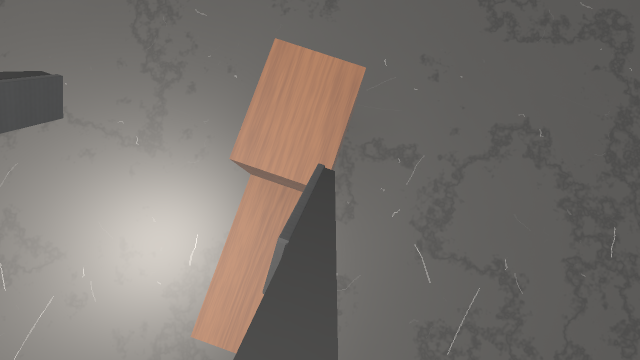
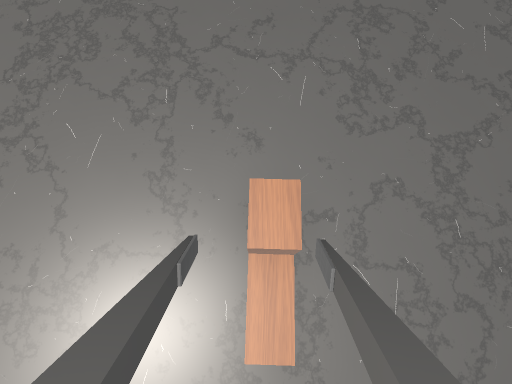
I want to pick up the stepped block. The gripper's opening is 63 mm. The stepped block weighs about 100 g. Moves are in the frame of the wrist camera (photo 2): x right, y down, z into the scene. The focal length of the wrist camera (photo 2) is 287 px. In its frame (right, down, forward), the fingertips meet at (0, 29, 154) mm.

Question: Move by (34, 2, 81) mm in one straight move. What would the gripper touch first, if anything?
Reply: The stepped block

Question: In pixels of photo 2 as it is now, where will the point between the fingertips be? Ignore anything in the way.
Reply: (298, 228)

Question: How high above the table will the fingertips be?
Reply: 40 mm
